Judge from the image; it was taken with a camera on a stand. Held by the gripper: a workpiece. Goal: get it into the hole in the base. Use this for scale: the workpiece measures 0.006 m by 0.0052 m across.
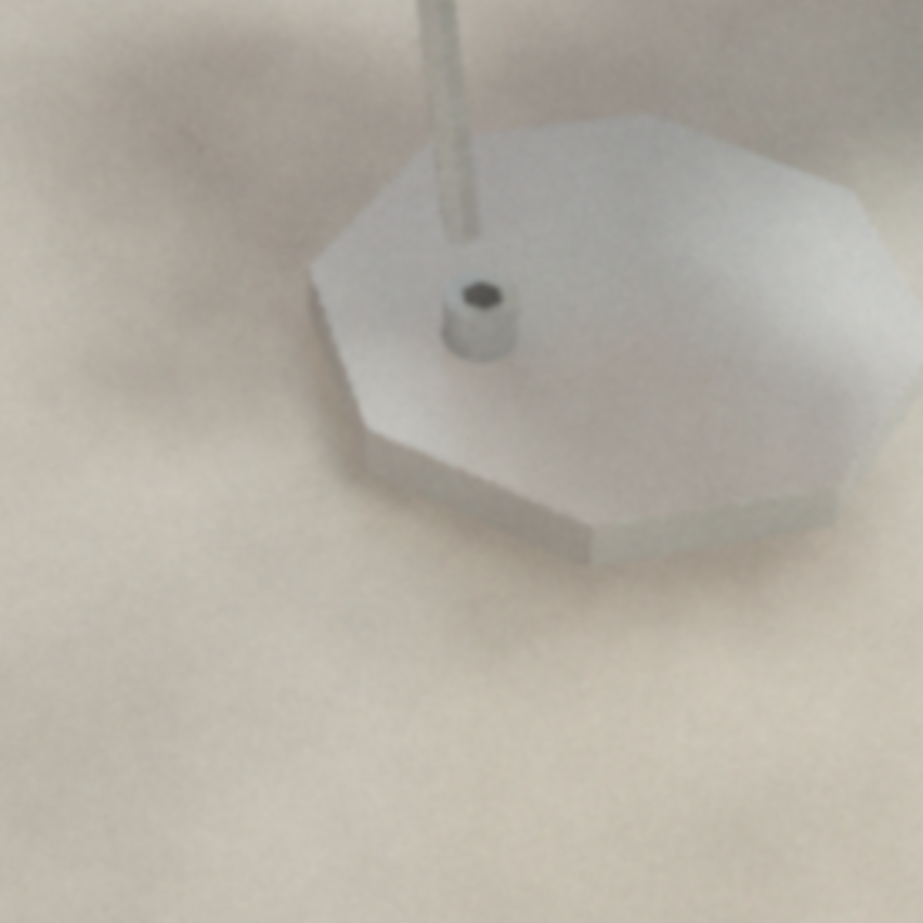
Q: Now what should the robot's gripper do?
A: Tilt the workpiece's back end 8° right and 5° closer to the camera, pivoting on its tip. Move the workpiece 3.4 mm right and 4.0 mm closer to the camera. Then slide it straight in.
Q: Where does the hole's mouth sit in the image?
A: (482, 295)
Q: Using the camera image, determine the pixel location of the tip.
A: (463, 235)
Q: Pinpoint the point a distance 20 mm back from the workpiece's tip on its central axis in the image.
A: (449, 119)
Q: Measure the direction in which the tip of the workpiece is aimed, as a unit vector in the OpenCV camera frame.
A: [0.07, 0.78, 0.62]
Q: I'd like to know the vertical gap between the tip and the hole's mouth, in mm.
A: 7.9
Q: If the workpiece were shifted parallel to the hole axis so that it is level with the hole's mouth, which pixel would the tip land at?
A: (460, 276)
